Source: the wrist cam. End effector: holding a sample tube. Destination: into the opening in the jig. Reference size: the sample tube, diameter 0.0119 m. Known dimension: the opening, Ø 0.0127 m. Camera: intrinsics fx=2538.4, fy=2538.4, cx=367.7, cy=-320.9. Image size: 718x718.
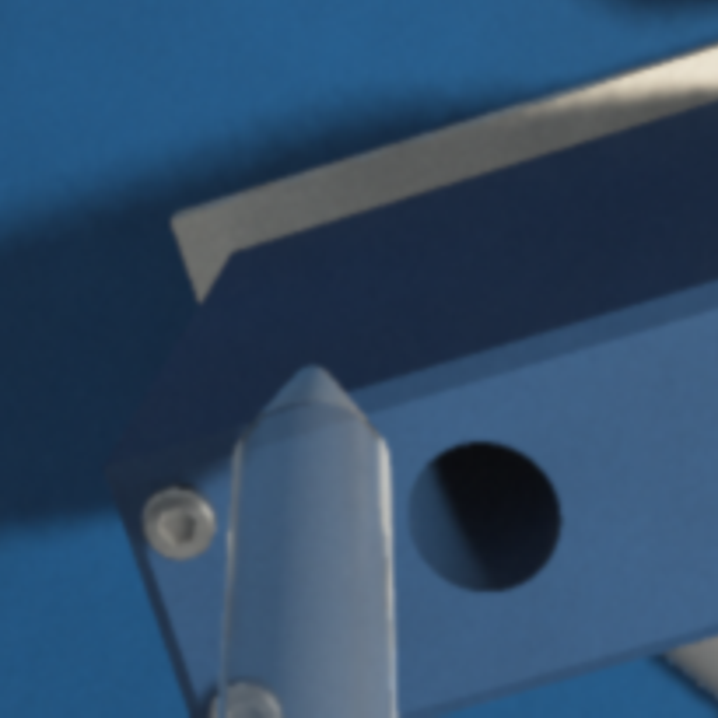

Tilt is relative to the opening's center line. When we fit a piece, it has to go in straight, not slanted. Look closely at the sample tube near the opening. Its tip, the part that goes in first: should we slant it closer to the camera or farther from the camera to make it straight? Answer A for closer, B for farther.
B
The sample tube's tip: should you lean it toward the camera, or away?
away
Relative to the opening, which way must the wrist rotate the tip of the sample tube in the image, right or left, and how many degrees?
Right, 11 degrees
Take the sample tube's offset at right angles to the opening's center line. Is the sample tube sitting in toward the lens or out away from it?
in
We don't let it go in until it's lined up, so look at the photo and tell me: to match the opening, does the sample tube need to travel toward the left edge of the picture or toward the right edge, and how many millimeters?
Toward the right edge, 16 mm
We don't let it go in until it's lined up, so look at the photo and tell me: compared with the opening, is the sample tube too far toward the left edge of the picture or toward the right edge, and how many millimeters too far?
Toward the left edge, 16 mm
